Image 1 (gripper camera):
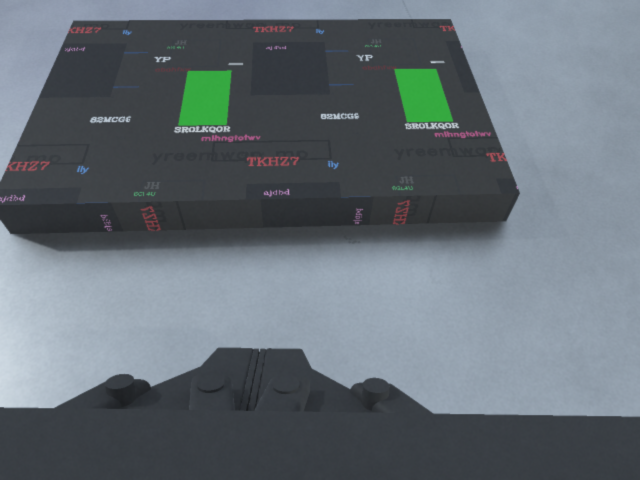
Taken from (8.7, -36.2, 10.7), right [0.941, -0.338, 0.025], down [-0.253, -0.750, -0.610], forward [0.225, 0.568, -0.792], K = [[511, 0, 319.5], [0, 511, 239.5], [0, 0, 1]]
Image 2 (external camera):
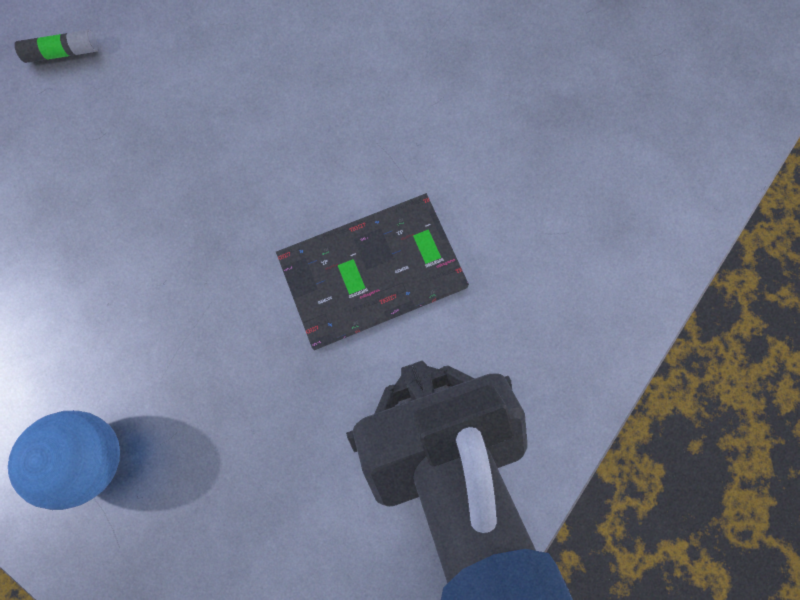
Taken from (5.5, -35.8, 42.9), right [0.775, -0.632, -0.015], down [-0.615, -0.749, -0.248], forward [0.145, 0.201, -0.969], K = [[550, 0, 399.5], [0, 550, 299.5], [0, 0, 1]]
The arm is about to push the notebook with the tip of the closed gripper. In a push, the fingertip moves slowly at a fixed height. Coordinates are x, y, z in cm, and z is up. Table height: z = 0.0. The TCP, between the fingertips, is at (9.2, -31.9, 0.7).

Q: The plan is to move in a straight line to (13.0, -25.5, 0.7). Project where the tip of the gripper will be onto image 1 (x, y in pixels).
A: (326, 136)

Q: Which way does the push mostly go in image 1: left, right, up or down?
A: up

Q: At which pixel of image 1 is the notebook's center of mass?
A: (265, 109)

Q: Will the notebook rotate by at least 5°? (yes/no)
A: yes
